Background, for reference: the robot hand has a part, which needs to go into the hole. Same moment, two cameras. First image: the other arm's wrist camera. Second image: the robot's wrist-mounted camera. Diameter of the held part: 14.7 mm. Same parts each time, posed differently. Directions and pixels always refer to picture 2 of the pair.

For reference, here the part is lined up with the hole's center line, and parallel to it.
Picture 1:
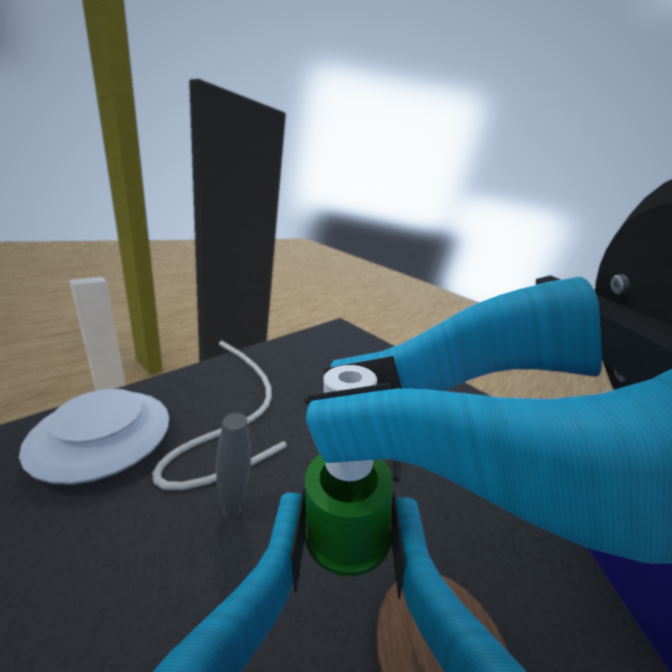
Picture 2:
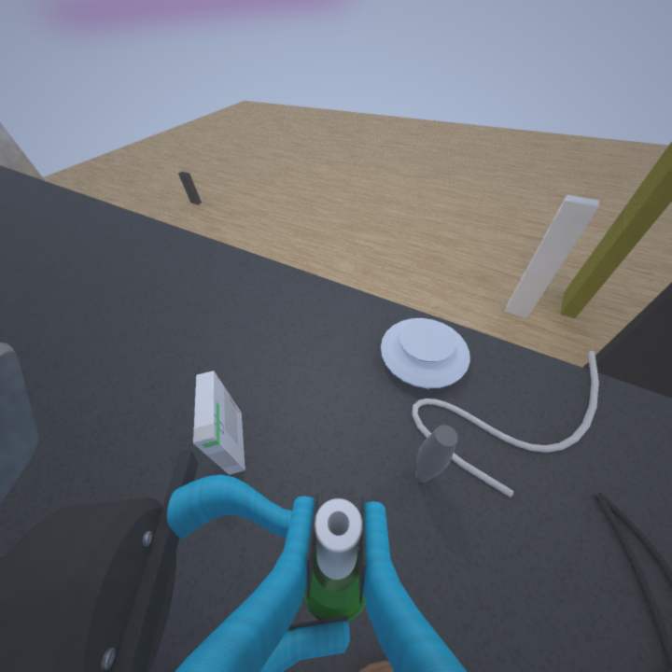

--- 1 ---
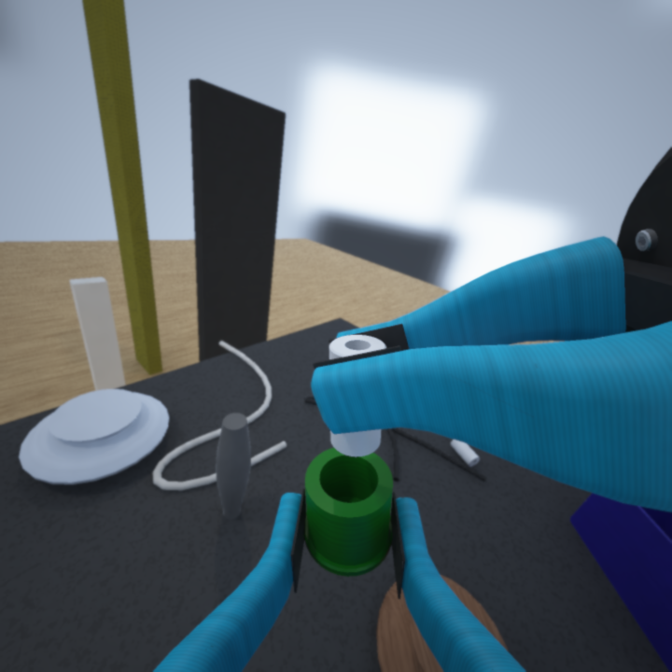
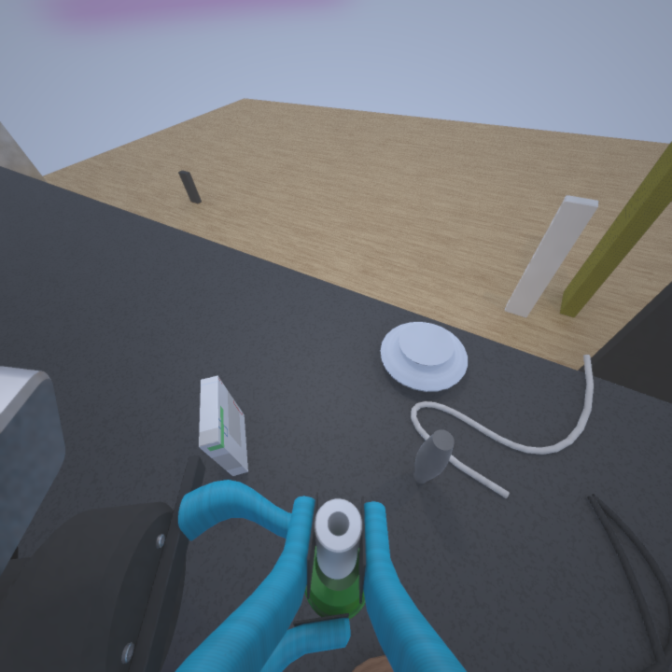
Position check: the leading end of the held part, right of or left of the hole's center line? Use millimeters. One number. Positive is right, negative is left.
-0.7

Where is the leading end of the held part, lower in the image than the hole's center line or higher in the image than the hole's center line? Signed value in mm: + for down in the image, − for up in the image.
1.9

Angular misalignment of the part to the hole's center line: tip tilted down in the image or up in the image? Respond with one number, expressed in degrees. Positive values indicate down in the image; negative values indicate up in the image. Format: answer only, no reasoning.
0.0
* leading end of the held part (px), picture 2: (336, 554)

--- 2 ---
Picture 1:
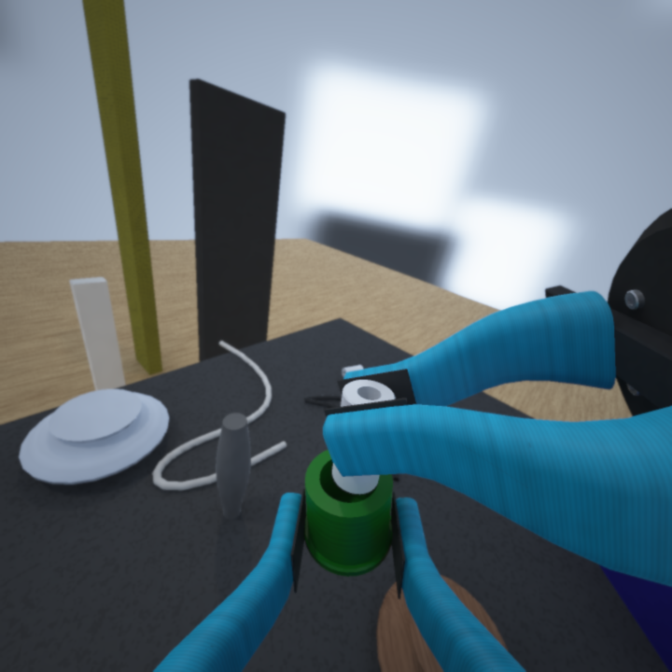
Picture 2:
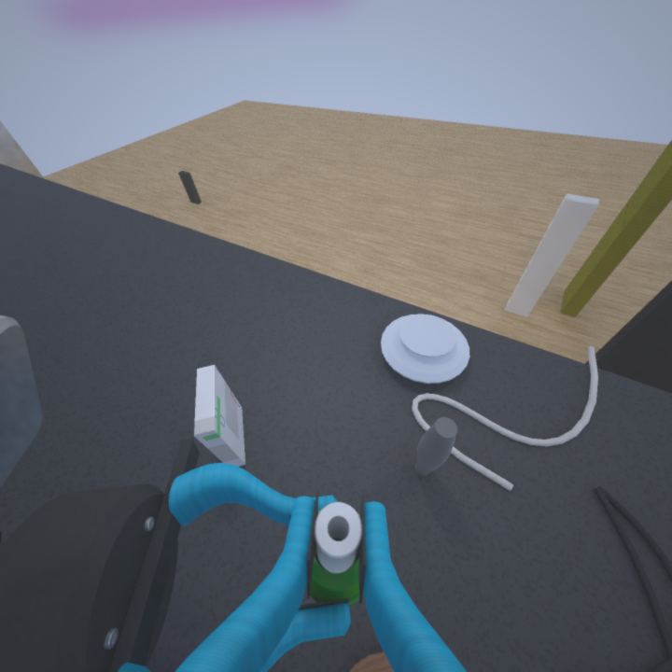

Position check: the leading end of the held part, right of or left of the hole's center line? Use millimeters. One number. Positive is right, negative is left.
-0.1

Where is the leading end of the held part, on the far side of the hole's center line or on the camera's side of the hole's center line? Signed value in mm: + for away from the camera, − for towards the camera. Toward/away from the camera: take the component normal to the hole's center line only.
-2.1

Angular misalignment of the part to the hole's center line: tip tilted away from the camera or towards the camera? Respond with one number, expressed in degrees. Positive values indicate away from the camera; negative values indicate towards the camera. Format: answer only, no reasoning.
6.1
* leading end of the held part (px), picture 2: (336, 548)
